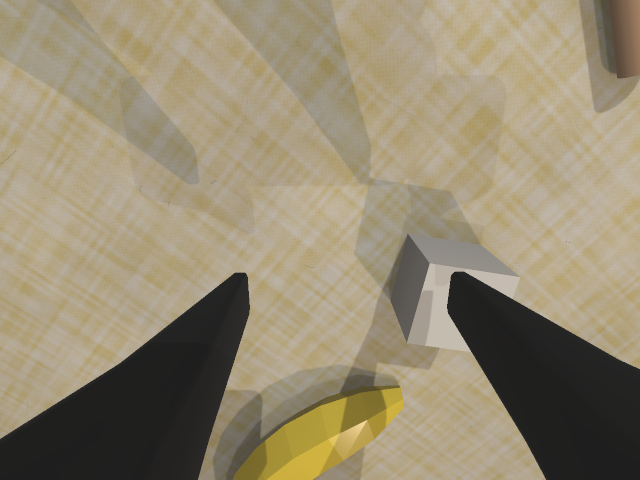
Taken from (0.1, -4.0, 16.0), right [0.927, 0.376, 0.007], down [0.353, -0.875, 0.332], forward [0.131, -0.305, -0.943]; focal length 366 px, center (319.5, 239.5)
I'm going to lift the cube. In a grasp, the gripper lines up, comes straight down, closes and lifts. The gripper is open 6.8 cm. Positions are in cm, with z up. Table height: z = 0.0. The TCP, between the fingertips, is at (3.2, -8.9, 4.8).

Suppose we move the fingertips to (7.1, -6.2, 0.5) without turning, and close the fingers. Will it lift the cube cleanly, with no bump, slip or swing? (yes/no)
no

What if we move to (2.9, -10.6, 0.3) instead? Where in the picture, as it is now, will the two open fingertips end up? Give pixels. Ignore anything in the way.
(248, 275) and (393, 275)

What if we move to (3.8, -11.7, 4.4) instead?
(240, 353) and (422, 352)

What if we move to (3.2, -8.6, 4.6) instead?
(252, 282) and (450, 281)

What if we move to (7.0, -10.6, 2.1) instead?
(329, 323) and (484, 323)

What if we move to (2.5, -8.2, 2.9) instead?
(244, 246) and (423, 245)

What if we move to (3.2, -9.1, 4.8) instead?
(246, 297) and (445, 297)

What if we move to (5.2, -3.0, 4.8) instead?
(374, 149) and (602, 149)
